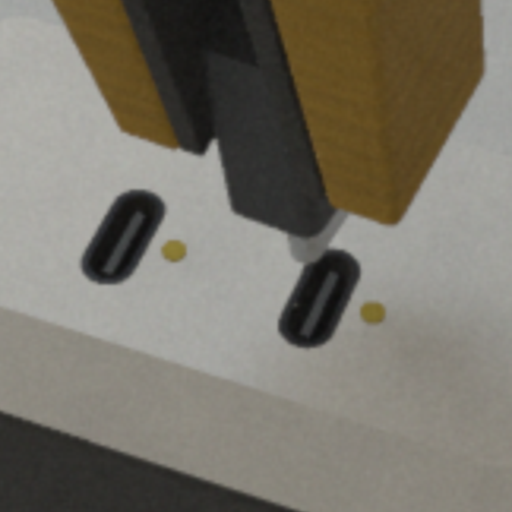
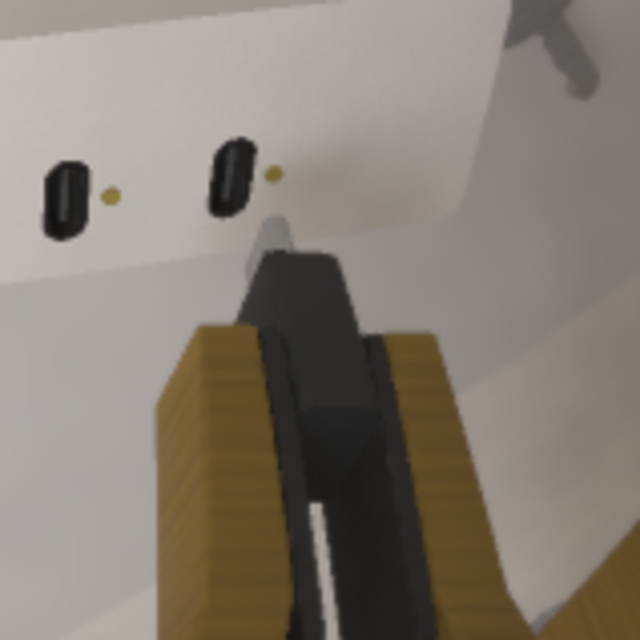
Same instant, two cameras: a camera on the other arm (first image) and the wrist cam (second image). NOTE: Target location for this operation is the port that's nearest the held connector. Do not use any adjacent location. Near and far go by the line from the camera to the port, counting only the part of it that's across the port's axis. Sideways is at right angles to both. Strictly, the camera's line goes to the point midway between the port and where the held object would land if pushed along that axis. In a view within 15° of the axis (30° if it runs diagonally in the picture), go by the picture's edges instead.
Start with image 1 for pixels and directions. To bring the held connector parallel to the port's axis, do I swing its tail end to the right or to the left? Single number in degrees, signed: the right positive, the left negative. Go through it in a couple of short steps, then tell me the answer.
Tip at x=325, y=225
10 mm back along its center line: x=311, y=136
If it were straight, that would be at x=329, y=136
The difference has a component of 18.0 px to the left
At about 13.94 px/mm, that's 18.0 / 13.94 = 1.3 mm
Its tail end leans asin(1.3 / 10) = 7° that way, so its tip points to the right
Answer: 7
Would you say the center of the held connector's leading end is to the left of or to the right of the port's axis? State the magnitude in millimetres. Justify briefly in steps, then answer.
Tip at x=325, y=225, port at x=319, y=297
Gap along the axis ≈ 9.3 mm
Pushed straight in, it lands at x=322, y=299
Its miss has a component of 2.6 px to the right
Scale that way ≈ 12.63 px/mm
Offset = 2.6 / 12.63 = 0.2 mm
Answer: right, 0.2 mm
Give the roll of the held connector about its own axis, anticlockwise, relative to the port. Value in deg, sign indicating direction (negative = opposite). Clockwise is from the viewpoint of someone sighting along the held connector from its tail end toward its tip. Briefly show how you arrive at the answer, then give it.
Across its tip, its midline runs from x=311, y=219 to x=340, y=230
Matched to the port, that would run from x=310, y=221 to x=341, y=228
So it's rolled about 8° clockwise
Answer: -8
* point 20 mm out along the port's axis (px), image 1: x=327, y=127
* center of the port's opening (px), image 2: x=231, y=178
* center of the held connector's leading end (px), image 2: x=264, y=244
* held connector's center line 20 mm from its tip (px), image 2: x=308, y=416
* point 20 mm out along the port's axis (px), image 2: x=300, y=327
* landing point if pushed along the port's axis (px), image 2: x=233, y=179
